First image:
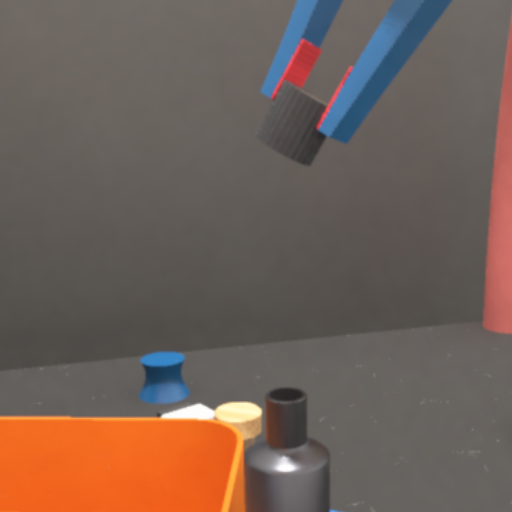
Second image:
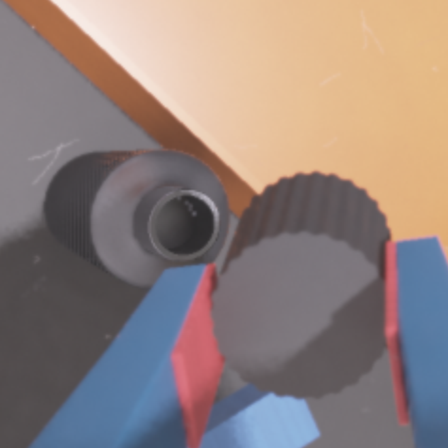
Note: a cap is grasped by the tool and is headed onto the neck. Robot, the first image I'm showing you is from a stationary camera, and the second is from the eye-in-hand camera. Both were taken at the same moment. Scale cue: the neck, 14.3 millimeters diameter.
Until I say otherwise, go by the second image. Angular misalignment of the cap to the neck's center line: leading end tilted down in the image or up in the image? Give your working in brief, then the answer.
Leading end at [313, 245]
10 mm back along its center line: [308, 280]
If it were straight, that would be at [342, 251]
The difference has a component of 28.4 px down in the image
At about 8.67 px/mm, that's 28.4 / 8.67 = 3.3 mm
Its tail end leans asin(3.3 / 10) = 19° that way, so its leading end points up in the image
=> Up
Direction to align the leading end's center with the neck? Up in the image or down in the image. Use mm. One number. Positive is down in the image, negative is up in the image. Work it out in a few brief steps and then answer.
Leading end at [313, 245], neck at [185, 224]
Gap along the axis ≈ 83.1 mm
Pushed straight on, it lands at [172, 214]
Its miss has a component of 11.1 px up in the image
Scale that way ≈ 5.15 px/mm
Offset = 11.1 / 5.15 = 2.2 mm
=> 2.2
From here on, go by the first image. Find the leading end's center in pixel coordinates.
[283, 150]
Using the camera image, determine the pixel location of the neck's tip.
[286, 394]
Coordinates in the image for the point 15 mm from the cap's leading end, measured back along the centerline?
[306, 107]
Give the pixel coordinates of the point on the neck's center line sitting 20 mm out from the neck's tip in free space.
[285, 338]
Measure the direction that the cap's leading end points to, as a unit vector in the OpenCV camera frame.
[-0.48, 0.84, 0.25]
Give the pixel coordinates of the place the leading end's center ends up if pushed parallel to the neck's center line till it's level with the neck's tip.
[286, 398]
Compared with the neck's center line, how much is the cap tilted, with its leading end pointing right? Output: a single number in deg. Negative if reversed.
-29
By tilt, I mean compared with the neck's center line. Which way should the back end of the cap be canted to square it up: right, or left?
It should be canted left.
